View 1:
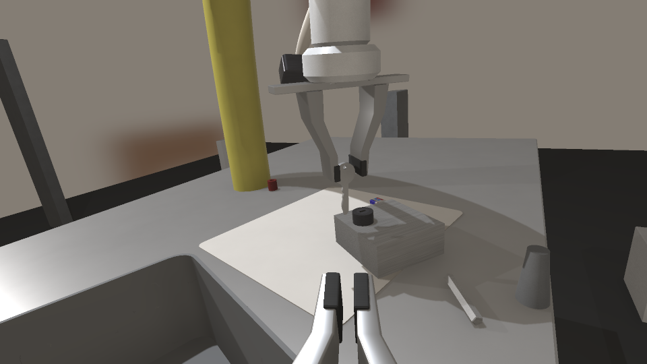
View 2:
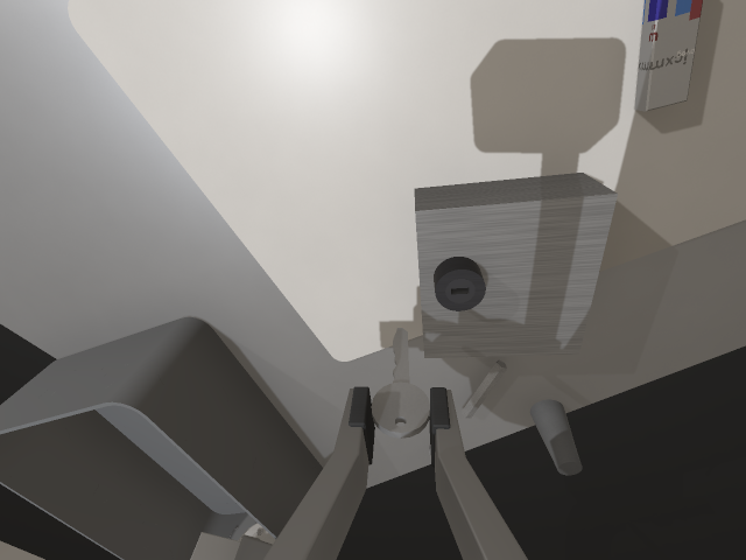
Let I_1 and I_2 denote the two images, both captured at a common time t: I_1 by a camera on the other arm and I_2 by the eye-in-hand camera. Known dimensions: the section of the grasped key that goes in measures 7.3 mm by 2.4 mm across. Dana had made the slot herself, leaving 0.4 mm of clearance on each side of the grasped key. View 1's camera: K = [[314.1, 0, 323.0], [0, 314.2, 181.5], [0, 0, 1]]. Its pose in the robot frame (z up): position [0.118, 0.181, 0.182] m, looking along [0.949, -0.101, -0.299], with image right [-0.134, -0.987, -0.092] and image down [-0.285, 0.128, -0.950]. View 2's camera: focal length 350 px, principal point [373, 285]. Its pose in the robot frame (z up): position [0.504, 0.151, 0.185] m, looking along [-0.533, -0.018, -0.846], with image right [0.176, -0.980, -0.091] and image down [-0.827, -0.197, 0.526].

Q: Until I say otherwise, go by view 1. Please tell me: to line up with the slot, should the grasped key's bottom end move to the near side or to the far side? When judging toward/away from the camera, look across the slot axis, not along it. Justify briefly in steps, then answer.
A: View 1: tip at [344, 214], slot at [362, 211]
View 2: tip at [399, 329], slot at [460, 291]
Let g be the gap along the axis, d the offset away from view 1's camera, and s the offset to the right in view 1
s ≈ -18.3 mm
In view 1 it looks -2.3 mm out along the axis: 0.92 g + 0.39 d + 0.01 s = -2.3
In view 2 it looks 11.9 mm out along the axis: 0.55 g - 0.65 d + 0.53 s = 11.9
Solving: g = 8.7 mm, d = -25.9 mm
Answer: Far side
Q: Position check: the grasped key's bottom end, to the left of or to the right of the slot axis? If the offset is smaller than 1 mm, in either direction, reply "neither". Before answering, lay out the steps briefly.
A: Tip at [344, 214], slot at [362, 211]
Gap along the axis ≈ 8.8 mm
Pushed straight in, it lands at [345, 222]
Its miss has a component of 17.8 px left
Scale that way ≈ 0.97 px/mm
Offset = 17.8 / 0.97 = 18.4 mm
Answer: Left
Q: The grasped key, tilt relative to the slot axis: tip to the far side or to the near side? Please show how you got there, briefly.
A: If it were straight, the grasped key would be seen about 66° from end-on
It's seen about 64° from end-on
Its rear end leans 66 - 64 = 2° to the near side, so its tip points to the far side
Answer: Far side
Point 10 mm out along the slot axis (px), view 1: [362, 202]
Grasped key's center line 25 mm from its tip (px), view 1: [344, 190]
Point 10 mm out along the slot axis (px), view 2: [462, 303]
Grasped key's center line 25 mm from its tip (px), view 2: [400, 371]
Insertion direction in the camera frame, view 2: [0.09, -0.53, 0.85]
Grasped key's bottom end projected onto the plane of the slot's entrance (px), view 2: [400, 318]
